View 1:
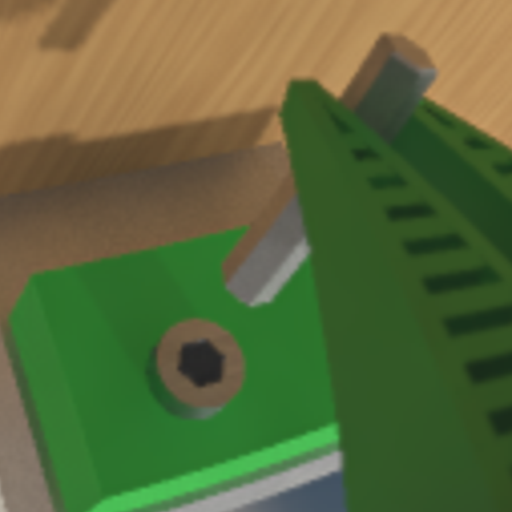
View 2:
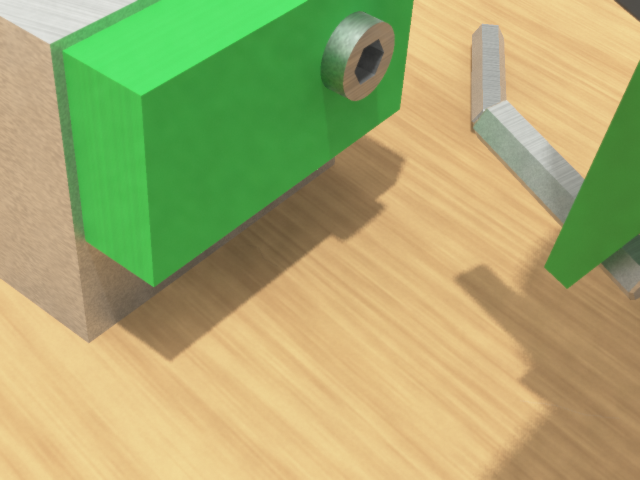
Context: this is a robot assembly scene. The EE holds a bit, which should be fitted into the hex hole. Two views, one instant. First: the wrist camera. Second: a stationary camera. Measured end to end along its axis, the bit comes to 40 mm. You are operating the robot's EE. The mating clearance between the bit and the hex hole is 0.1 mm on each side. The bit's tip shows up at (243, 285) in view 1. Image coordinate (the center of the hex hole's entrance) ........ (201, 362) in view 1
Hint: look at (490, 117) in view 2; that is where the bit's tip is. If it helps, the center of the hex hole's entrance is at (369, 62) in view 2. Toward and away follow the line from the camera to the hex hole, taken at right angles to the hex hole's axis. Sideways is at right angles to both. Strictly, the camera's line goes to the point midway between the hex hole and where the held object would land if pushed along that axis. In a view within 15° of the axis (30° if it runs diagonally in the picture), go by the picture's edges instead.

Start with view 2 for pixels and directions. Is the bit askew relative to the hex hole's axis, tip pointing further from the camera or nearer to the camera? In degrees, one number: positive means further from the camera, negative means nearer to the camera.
6
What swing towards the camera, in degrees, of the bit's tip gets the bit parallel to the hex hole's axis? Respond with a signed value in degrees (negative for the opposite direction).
6
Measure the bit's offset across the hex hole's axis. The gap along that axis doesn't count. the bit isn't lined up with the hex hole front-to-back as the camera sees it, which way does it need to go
forward, toward the camera
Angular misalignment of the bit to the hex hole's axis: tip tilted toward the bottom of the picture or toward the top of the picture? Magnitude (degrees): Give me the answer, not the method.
18 degrees up
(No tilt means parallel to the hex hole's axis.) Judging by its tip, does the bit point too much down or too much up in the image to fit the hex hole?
up
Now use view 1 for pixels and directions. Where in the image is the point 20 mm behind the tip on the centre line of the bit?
(324, 179)
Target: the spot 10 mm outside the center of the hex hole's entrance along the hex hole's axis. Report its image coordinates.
(226, 335)
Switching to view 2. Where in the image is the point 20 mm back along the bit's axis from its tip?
(565, 195)
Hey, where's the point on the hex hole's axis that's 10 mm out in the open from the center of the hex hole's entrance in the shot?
(414, 83)
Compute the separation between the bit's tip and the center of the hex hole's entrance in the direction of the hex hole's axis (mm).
24.3
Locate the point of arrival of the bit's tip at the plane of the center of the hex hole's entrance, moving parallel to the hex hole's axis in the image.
(378, 63)
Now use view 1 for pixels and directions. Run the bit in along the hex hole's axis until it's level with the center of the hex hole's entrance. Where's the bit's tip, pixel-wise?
(181, 357)
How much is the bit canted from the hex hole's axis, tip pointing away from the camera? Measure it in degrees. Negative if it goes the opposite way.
-19
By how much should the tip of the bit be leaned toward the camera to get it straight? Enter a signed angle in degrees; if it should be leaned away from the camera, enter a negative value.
-19°
